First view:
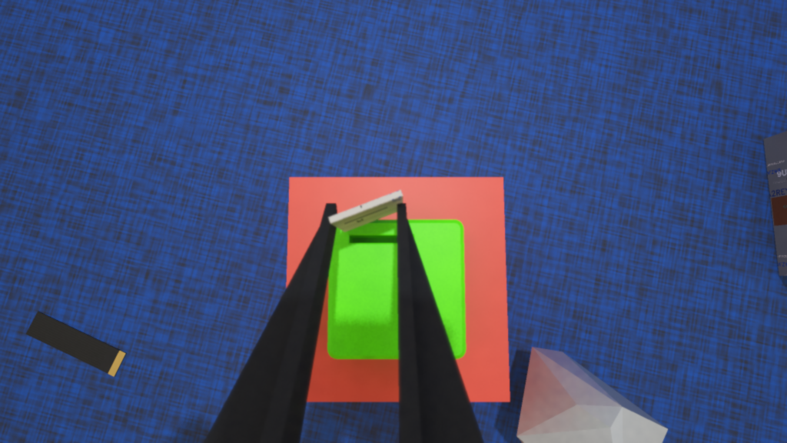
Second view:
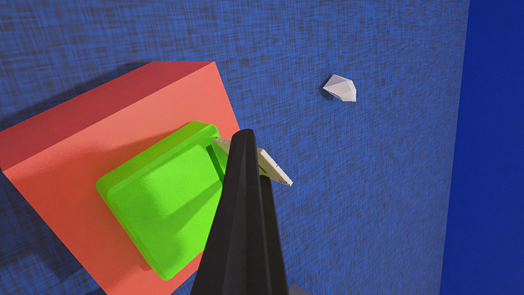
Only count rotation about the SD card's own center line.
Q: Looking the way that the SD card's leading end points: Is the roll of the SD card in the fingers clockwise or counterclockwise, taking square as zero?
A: Counterclockwise

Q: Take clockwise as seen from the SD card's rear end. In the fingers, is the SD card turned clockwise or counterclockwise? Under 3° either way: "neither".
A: Counterclockwise

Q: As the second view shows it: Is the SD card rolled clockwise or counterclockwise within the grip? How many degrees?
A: Counterclockwise, 21°
